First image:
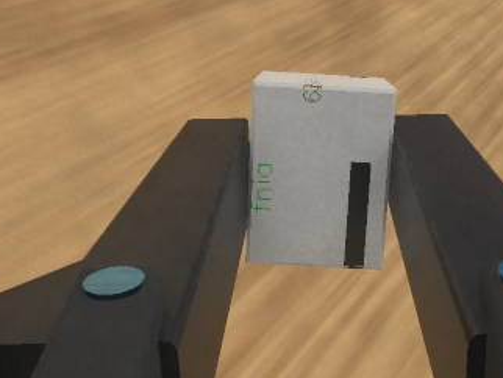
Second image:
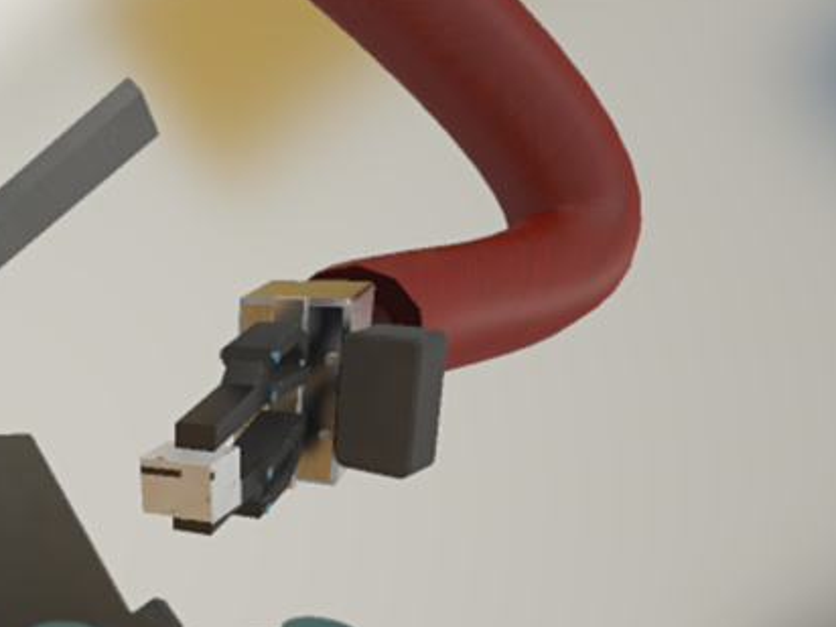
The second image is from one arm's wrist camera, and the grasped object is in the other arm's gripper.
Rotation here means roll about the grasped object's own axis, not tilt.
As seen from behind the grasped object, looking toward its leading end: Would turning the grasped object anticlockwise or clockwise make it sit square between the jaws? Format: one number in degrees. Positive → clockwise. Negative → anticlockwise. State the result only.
-4.5
